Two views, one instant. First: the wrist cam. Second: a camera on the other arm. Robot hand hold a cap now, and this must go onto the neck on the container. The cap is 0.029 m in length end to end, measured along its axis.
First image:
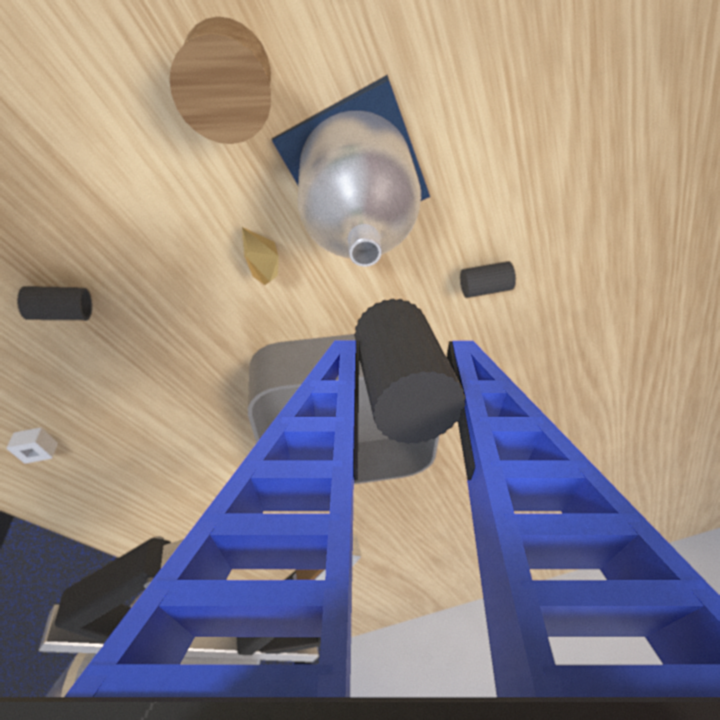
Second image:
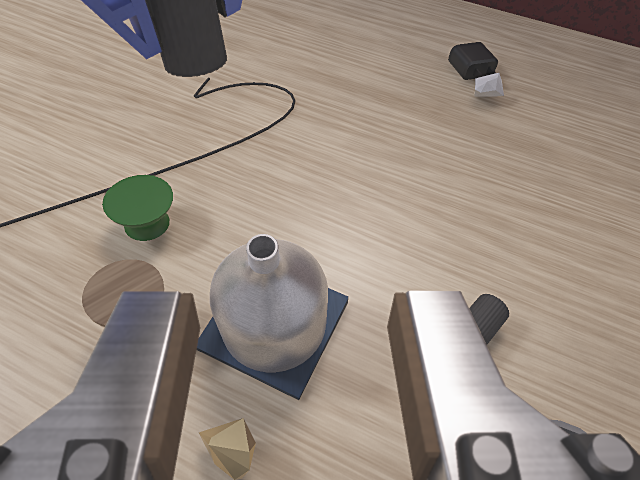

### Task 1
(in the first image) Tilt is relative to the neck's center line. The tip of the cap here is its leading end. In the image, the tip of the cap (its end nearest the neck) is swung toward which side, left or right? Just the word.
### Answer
left
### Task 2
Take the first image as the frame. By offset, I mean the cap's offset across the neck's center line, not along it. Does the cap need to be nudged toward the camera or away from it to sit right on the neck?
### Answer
Away from it
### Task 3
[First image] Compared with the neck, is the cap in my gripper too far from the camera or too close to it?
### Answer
It's too close to the camera.
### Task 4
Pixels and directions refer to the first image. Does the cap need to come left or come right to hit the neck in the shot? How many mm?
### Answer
Left, 4.5 mm
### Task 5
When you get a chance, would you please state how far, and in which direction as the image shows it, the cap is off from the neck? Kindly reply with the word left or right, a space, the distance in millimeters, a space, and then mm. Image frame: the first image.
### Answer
right 4.5 mm
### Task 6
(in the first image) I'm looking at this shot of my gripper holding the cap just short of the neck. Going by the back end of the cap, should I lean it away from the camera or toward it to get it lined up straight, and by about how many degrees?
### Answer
Away from the camera, 11.5°
